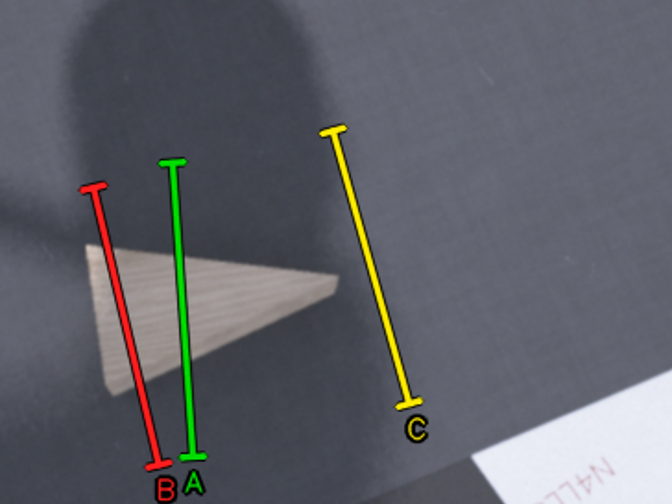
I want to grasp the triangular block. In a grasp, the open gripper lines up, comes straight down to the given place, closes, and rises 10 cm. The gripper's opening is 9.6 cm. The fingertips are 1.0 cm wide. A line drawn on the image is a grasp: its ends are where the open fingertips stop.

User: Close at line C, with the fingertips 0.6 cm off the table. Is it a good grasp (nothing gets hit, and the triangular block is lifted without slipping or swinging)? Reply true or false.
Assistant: false
